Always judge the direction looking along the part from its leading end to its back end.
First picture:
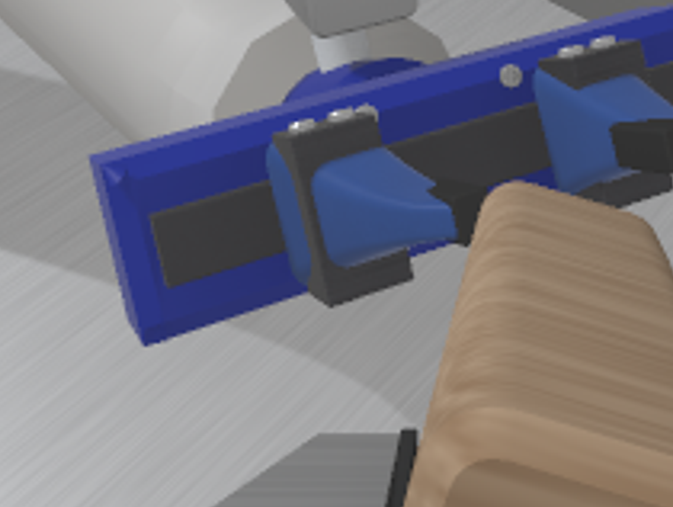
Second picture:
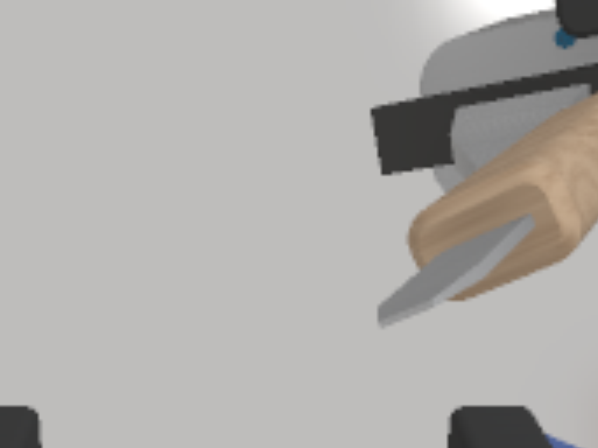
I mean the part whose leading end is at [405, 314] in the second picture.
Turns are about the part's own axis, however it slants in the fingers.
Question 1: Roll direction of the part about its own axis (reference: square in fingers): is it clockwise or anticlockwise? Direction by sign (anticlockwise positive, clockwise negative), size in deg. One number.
16
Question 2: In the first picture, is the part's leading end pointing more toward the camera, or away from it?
Away
